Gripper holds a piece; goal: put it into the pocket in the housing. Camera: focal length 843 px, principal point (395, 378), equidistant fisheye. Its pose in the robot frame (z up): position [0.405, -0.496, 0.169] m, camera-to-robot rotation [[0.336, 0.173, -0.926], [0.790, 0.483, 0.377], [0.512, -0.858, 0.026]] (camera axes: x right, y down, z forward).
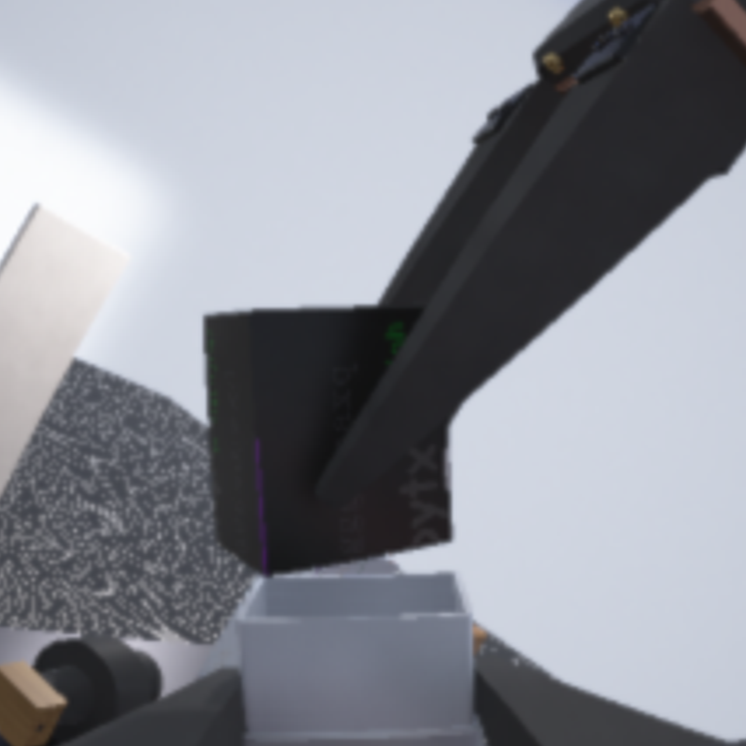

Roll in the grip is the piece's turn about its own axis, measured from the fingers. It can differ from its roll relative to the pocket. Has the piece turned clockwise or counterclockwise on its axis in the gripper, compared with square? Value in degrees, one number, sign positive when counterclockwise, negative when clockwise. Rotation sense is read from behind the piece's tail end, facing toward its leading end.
16
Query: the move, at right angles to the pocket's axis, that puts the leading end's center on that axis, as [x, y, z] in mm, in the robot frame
[1.8, 3.2, 2.3]
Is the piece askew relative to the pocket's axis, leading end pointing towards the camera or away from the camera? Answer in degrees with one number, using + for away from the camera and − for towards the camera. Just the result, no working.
2
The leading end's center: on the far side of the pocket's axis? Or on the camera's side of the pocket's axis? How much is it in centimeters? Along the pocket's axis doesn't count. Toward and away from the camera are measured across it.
Unclear from this view: probably between 0.80 cm to the camera's side and 0.30 cm to the far side. A closer look or another angle would help.
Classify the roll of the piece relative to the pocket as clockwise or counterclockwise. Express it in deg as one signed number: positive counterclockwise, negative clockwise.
30
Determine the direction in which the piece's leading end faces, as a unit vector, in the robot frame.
[0.12, 0.54, -0.83]
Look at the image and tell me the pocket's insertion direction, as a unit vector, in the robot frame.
[0.15, 0.53, -0.84]
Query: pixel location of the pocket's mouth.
(356, 595)
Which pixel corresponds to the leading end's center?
(332, 545)
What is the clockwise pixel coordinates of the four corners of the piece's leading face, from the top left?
(219, 546), (385, 519), (450, 543), (265, 578)
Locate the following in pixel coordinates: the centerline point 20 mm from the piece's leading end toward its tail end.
(327, 450)
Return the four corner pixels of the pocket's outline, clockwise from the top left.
(263, 578), (453, 572), (465, 612), (242, 619)
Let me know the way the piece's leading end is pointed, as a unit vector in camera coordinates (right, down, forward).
[0.04, 1.00, 0.07]
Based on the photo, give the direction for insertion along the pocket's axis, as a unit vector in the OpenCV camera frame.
[0.04, 1.00, 0.04]
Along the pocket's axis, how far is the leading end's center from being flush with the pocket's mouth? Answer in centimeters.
1.07 cm
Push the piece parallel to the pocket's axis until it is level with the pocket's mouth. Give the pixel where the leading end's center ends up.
(335, 595)
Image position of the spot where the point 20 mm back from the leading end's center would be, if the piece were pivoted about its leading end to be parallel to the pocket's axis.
(328, 449)
